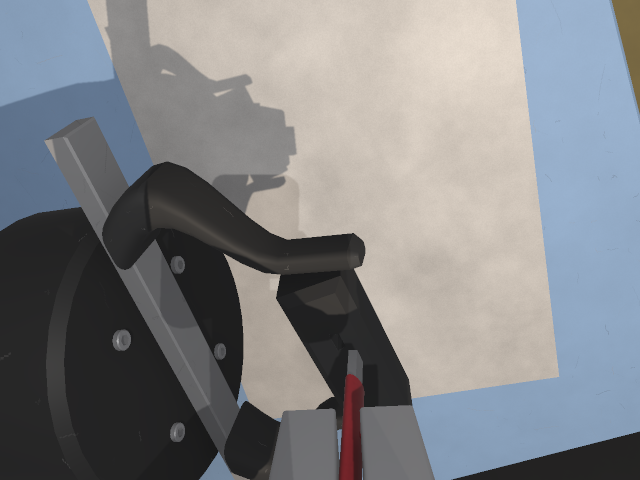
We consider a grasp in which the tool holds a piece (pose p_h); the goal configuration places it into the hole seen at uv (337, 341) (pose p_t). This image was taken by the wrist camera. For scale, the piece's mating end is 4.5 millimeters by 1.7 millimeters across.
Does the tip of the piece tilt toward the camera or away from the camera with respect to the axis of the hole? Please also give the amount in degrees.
toward, 1°
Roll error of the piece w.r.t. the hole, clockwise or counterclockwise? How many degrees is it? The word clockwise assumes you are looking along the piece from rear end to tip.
clockwise, 2°
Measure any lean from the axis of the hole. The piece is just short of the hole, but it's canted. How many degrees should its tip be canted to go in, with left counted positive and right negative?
+3°
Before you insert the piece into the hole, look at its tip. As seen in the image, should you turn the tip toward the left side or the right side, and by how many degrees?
The left side, 3 degrees
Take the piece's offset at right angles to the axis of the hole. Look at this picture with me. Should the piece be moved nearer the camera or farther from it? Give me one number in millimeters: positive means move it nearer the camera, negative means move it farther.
-2.2 mm
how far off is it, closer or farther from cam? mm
closer, 2.2 mm
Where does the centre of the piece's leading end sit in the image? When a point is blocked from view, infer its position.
(356, 356)
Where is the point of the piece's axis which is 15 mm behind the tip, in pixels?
(353, 412)
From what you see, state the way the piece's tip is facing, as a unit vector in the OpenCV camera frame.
[0.08, -0.52, 0.85]
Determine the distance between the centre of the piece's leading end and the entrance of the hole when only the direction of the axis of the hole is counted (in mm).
7.2 mm
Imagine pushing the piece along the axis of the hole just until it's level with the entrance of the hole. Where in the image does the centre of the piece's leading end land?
(355, 334)
